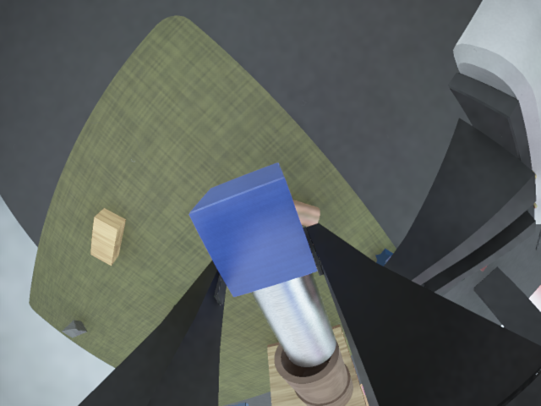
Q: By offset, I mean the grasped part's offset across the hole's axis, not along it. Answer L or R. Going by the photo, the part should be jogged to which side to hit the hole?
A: L
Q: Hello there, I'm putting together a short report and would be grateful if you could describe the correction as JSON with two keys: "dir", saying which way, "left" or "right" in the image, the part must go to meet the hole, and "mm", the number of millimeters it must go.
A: {"dir": "left", "mm": 5.3}
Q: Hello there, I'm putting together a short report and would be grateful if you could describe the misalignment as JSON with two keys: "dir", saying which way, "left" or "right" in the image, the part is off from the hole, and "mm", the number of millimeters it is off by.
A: {"dir": "right", "mm": 5.3}
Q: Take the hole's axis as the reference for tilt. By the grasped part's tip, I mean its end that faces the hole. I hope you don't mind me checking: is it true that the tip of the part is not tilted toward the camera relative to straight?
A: No
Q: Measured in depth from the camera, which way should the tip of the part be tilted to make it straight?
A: Away from the camera
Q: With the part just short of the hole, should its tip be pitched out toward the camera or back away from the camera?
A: Back away from the camera
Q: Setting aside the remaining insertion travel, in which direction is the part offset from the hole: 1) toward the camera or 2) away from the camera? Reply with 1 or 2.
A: 2
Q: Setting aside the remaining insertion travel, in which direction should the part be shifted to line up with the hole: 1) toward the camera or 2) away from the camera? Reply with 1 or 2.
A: 1
